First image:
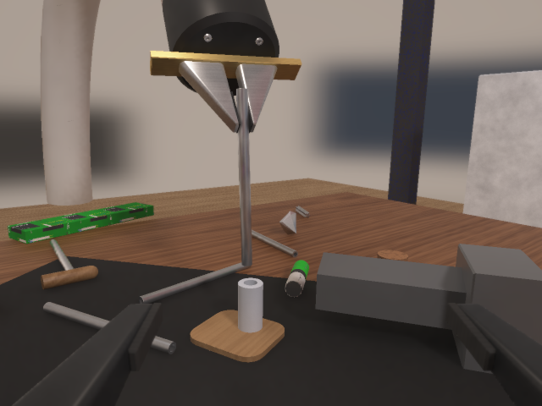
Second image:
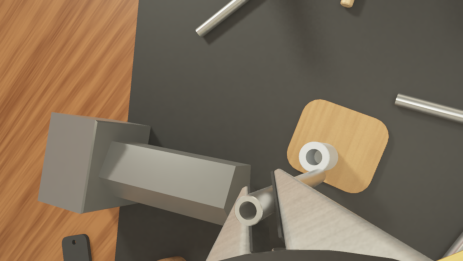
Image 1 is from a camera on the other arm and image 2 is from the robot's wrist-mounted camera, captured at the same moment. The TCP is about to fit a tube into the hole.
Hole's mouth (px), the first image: (250, 282)
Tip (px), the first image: (247, 264)
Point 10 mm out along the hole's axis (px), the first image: (250, 268)
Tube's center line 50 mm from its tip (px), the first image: (244, 190)
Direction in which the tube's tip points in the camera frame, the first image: [0.02, 0.99, 0.17]
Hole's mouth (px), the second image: (313, 157)
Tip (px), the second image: (318, 175)
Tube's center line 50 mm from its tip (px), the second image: (299, 185)
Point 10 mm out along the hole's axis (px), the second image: (310, 157)
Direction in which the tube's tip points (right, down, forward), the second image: [0.35, 0.04, 0.93]
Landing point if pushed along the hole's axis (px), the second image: (321, 174)
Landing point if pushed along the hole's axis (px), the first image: (247, 276)
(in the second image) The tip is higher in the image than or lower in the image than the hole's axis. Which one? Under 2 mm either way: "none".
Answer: Lower
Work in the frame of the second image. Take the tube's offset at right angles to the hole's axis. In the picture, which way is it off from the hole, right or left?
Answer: right
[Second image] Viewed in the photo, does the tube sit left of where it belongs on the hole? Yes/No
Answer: No
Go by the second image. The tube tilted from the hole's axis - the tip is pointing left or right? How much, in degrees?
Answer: Left, 2.3 degrees
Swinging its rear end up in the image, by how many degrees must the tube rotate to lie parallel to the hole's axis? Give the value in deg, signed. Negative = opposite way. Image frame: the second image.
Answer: 1.3
